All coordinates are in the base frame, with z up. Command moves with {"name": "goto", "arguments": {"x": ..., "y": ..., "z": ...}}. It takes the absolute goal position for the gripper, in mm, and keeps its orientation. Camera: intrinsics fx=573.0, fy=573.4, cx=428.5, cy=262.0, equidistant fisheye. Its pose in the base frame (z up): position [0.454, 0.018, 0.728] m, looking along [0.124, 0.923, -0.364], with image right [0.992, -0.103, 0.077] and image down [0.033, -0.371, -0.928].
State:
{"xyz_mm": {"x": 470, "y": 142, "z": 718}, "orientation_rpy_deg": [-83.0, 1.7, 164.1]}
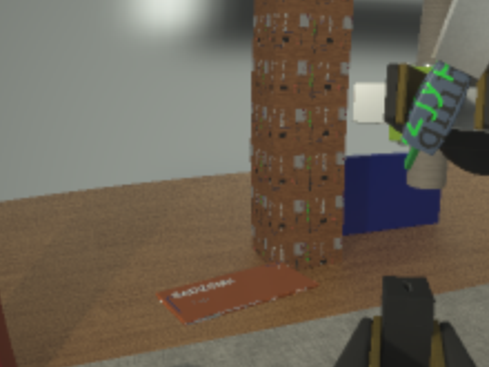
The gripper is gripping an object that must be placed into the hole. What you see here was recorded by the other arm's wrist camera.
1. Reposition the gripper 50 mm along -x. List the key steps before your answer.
Now at {"x": 470, "y": 142, "z": 718}
Move by {"x": -50, "y": 0, "z": 0}
x: 470 - 50 = 420
y: 142 + 0 = 142
z: 718 + 0 = 718
Final answer: {"name": "goto", "arguments": {"x": 420, "y": 142, "z": 718}}
